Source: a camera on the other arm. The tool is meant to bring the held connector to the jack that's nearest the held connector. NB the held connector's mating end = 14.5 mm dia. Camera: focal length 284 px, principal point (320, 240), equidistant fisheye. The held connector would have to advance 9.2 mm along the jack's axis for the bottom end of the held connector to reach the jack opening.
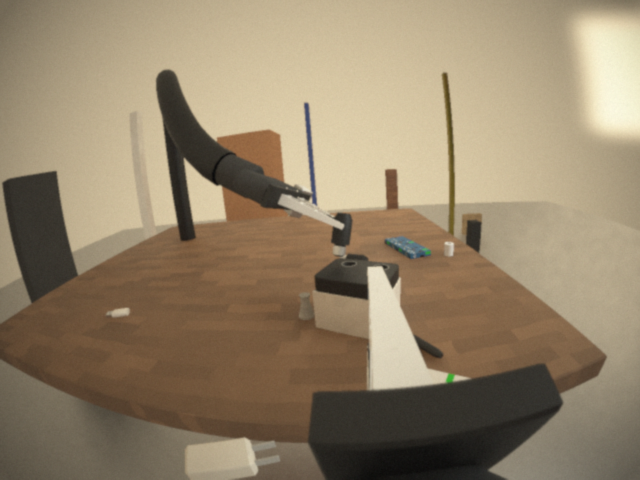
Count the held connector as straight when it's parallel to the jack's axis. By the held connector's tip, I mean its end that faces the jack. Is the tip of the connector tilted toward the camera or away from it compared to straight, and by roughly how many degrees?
Toward the camera, 10.5°
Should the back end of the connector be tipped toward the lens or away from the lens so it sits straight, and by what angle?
Toward the lens, 10.5°
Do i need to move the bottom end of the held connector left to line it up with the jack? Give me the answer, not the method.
No
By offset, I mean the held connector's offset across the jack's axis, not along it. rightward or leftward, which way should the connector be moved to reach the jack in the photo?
rightward
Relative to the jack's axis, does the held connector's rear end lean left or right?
Right
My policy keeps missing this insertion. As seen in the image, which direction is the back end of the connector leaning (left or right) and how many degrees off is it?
Right, 10.8 degrees
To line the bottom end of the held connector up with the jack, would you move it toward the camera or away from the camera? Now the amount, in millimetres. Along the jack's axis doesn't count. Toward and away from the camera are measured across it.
Can't tell exactly from this view: probably between 9.0 mm toward and 5.0 mm away. A closer look or another angle would help.
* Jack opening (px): (349, 263)
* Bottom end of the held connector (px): (338, 256)
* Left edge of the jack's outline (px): (342, 264)
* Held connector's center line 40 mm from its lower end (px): (343, 220)
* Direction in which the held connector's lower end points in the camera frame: [-0.12, 0.99, 0.11]
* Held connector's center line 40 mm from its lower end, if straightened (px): (336, 221)
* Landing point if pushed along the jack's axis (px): (339, 263)
